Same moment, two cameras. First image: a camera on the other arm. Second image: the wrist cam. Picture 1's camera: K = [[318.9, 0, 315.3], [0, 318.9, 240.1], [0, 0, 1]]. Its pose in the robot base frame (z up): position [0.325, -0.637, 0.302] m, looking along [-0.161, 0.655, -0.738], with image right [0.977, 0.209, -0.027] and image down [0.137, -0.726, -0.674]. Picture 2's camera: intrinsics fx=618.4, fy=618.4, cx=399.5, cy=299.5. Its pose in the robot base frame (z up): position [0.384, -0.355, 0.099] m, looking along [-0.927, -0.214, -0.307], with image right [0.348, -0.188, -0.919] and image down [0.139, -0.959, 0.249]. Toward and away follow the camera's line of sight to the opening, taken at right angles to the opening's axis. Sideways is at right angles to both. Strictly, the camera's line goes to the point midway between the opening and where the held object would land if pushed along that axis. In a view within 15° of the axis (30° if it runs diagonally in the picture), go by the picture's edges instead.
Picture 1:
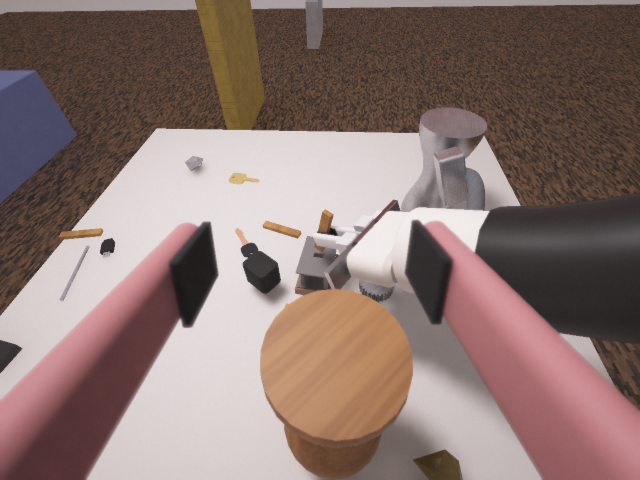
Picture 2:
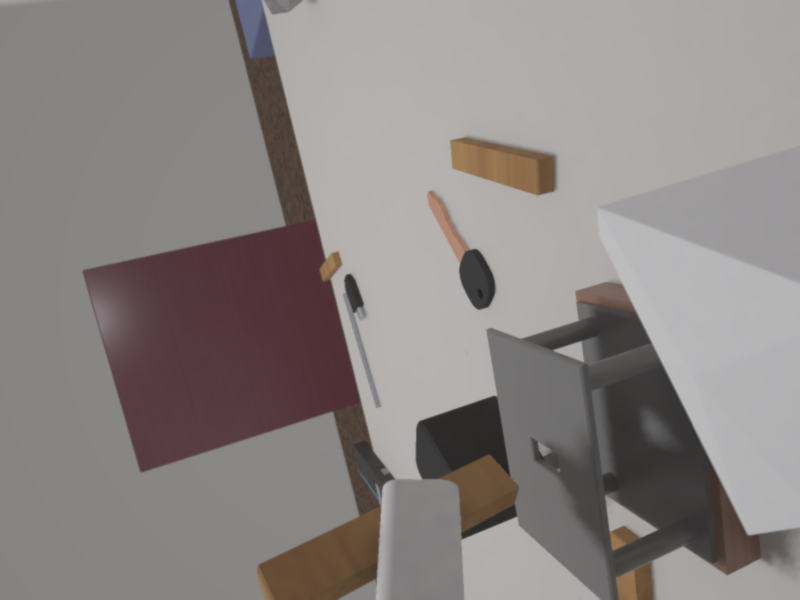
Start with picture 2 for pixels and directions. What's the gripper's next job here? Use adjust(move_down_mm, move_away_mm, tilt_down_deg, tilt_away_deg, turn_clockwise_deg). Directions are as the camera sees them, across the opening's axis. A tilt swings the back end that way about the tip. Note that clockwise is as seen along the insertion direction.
adjust(-0.7, 0.9, -5, 9, -27)
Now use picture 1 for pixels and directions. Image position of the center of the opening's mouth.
[318, 255]
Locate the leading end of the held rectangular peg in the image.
[319, 248]
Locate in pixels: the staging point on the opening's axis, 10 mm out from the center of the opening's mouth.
[318, 249]
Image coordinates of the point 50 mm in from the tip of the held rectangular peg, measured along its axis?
[327, 214]
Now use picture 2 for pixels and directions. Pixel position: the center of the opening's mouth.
[545, 458]
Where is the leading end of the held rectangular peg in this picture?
[503, 478]
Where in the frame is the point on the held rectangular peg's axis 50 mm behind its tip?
[282, 590]
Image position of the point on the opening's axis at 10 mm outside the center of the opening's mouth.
[505, 473]
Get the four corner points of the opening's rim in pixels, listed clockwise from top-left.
[530, 438], [556, 454], [560, 479], [534, 461]
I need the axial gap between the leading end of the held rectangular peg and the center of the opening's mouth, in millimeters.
11 mm
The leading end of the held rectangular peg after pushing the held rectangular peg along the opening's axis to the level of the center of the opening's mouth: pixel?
[548, 460]
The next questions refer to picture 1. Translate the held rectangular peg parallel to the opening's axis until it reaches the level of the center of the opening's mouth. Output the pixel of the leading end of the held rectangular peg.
[319, 255]
